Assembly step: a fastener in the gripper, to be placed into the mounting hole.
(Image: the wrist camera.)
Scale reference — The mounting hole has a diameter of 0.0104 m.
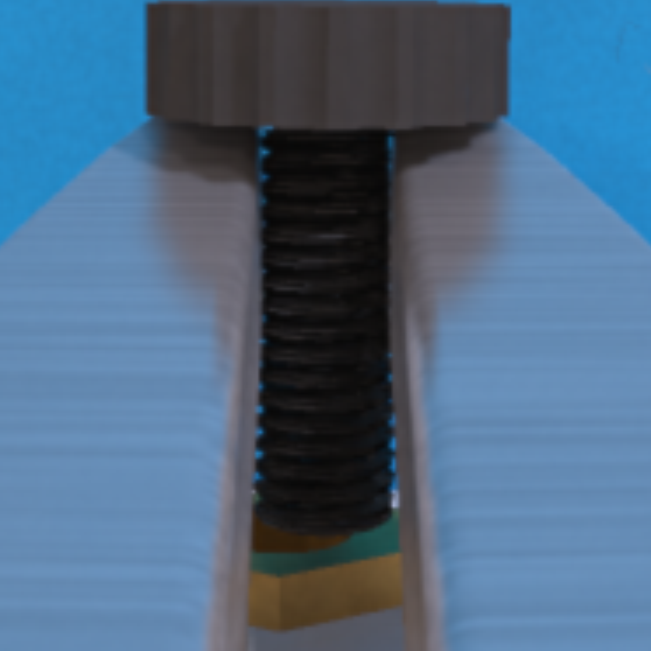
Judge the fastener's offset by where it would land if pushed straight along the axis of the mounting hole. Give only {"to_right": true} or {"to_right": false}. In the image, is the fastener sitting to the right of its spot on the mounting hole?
{"to_right": true}

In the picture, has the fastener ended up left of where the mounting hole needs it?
No

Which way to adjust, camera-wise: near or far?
Far.

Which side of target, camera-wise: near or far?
Near.

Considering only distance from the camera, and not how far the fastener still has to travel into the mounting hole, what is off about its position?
It is too close to the camera
